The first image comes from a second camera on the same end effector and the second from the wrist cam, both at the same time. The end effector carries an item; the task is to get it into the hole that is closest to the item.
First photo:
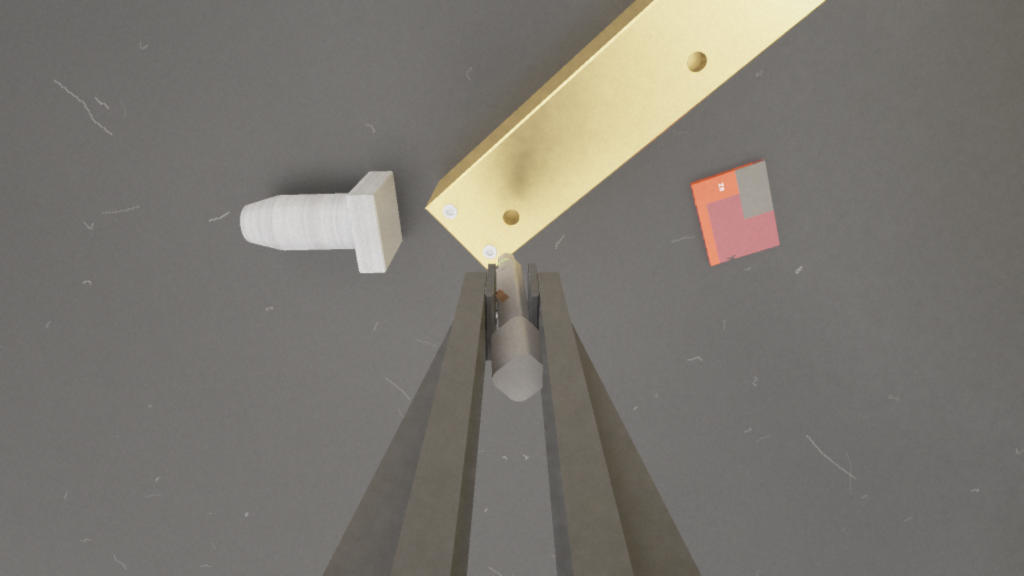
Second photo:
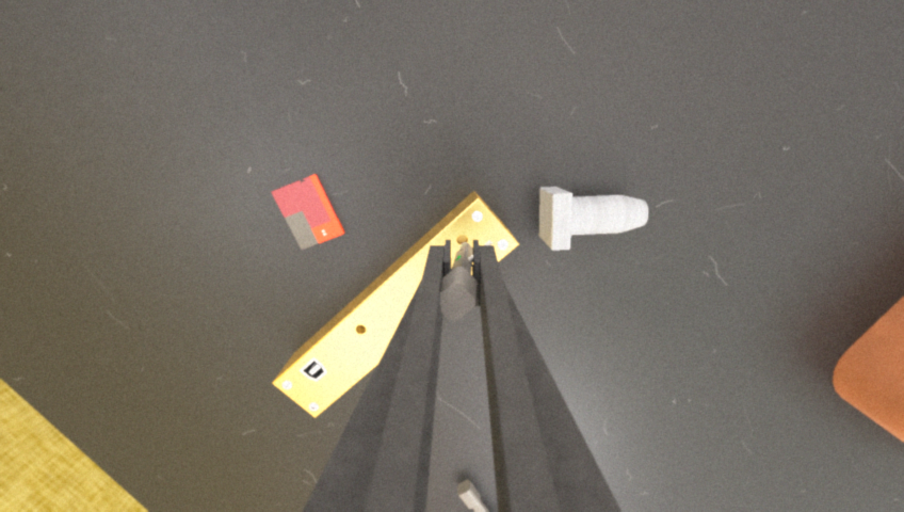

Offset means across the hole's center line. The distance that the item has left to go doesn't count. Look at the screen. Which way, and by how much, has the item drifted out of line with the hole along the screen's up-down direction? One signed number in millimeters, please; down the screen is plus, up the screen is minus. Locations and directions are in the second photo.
-3 mm

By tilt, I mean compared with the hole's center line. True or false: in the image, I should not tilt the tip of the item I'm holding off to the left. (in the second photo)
False

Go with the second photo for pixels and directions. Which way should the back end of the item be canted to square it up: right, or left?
It should be canted right.

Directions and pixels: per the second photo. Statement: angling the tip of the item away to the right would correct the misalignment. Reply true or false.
false
